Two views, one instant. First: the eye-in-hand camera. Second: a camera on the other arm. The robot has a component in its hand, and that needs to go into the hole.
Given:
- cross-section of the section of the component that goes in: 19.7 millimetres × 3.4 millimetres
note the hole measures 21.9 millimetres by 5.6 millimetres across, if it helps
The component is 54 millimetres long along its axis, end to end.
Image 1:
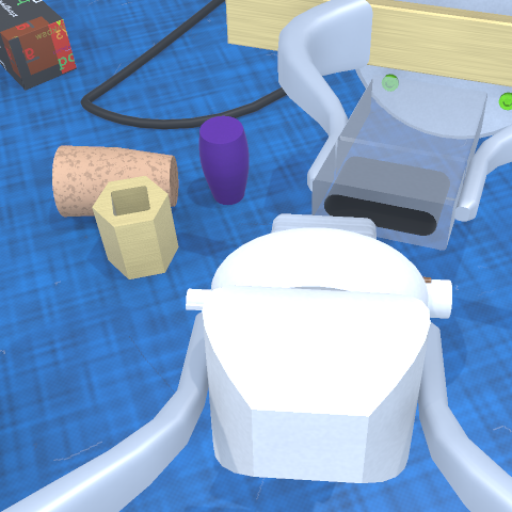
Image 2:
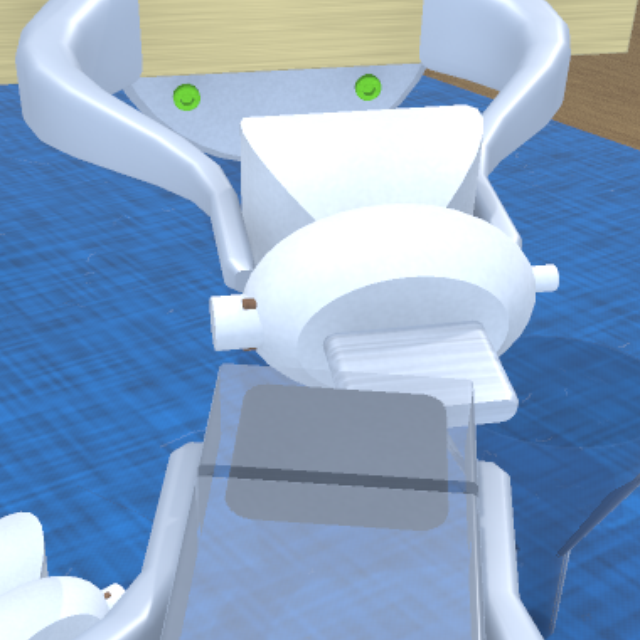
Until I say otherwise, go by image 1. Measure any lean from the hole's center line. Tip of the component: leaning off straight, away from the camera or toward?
Away

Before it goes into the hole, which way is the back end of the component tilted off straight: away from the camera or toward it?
The back end is tilted 5° toward the camera.

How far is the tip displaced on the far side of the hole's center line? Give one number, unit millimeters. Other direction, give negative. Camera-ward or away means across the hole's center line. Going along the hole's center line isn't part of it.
5.3

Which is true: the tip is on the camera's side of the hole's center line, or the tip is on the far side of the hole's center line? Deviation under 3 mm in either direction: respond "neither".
far side
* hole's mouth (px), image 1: [379, 215]
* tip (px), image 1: [324, 222]
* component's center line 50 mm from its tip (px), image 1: [310, 426]
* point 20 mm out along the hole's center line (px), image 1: [351, 280]
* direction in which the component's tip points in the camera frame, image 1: [0.06, -0.62, 0.78]
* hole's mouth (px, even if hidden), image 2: [344, 409]
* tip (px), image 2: [435, 418]
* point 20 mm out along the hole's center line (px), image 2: [353, 302]
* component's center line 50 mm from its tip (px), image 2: [345, 185]
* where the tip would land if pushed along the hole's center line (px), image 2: [435, 432]
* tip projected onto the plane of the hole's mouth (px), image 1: [328, 215]

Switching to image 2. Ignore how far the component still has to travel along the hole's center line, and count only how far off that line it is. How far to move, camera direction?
2.8 mm toward the camera.

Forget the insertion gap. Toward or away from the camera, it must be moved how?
Toward the camera
